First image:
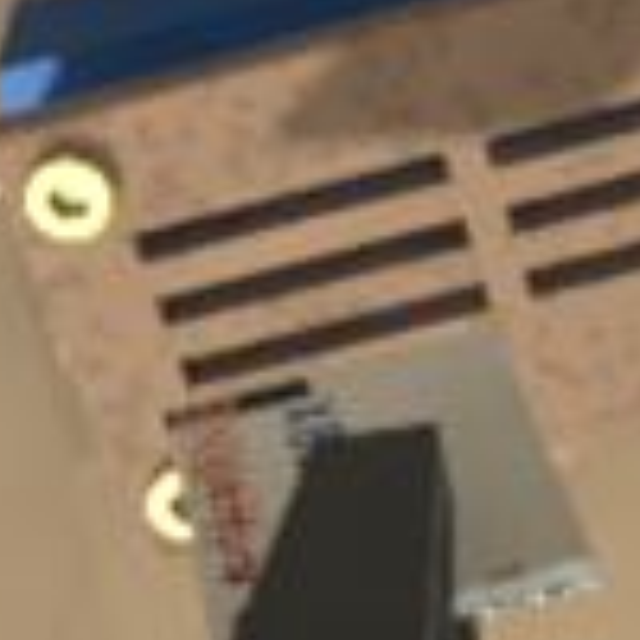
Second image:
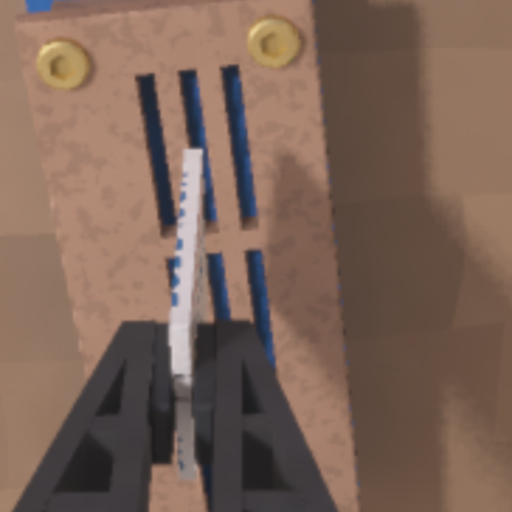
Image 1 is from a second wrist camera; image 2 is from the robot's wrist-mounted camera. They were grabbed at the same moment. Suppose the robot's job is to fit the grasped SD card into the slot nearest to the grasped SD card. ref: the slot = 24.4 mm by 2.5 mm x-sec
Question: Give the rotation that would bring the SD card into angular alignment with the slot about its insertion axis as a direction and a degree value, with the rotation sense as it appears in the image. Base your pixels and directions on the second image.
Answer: anticlockwise 6.0 deg
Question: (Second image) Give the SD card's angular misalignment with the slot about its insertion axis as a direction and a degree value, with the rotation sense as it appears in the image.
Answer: clockwise 6.0 deg
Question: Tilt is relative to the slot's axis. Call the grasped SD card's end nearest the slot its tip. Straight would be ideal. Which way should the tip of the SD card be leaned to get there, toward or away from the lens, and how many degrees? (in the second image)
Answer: Away from the lens, 9.4°
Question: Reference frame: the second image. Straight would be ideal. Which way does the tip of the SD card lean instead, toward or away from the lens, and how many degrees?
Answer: Toward the lens, 9.4°
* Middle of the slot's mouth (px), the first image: (313, 272)
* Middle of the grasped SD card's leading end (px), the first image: (331, 375)
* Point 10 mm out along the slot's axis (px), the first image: (310, 333)
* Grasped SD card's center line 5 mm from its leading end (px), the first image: (341, 409)
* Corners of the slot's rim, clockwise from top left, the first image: (153, 299), (464, 217), (473, 246), (164, 327)
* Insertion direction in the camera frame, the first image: [-0.05, -0.53, 0.85]
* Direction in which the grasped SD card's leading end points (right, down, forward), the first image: [-0.21, -0.52, 0.83]
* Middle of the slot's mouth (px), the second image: (198, 154)
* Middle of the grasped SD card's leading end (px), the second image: (196, 227)
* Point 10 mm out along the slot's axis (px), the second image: (197, 189)
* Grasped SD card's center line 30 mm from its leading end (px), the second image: (184, 394)
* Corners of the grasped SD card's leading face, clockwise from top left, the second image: (184, 148), (202, 148), (207, 300), (191, 300)
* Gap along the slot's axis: 0.0170 m
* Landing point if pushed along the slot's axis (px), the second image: (199, 165)
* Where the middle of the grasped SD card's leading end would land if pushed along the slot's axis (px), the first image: (335, 269)
